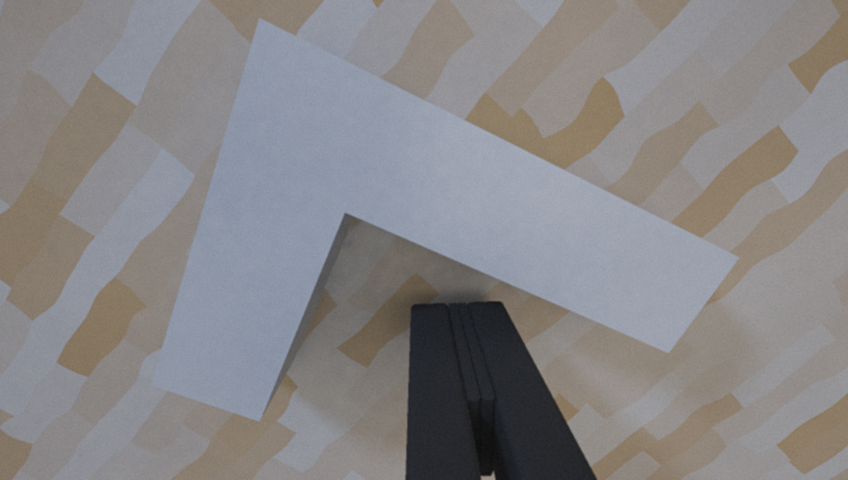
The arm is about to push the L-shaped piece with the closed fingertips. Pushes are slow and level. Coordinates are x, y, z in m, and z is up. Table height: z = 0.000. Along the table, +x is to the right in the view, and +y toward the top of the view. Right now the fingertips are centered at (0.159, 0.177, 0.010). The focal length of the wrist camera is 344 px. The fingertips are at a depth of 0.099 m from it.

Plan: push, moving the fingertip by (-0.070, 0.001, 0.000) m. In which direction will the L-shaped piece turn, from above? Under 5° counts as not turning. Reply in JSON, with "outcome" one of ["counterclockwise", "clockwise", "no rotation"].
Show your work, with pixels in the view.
The push goes from (457, 330) to (211, 329).
In the view, it goes mostly left.
The center of mass is at (404, 229).
The push's line passes below the center of mass.
Pushing left, below the center of mass, turns it clockwise.
Answer: {"outcome": "clockwise"}

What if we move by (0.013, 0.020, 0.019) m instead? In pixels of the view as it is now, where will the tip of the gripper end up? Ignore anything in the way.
(526, 295)
